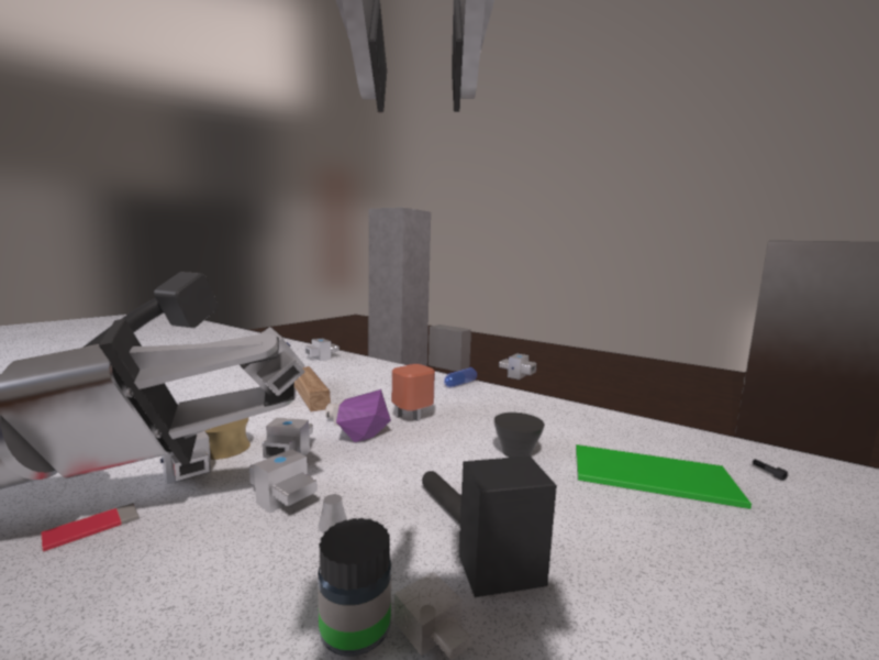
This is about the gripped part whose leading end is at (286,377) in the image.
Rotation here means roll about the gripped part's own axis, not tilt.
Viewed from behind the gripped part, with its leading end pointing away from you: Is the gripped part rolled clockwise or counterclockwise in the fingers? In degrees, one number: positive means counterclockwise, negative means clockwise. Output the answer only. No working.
-16.0

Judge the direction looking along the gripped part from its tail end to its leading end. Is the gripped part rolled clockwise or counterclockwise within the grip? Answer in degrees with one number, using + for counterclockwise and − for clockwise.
-16.0

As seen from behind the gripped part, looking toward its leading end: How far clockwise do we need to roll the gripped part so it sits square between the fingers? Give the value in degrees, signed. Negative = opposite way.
-16.0

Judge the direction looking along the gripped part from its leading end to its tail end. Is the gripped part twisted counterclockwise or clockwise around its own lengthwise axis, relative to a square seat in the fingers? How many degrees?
counterclockwise, 16.0°
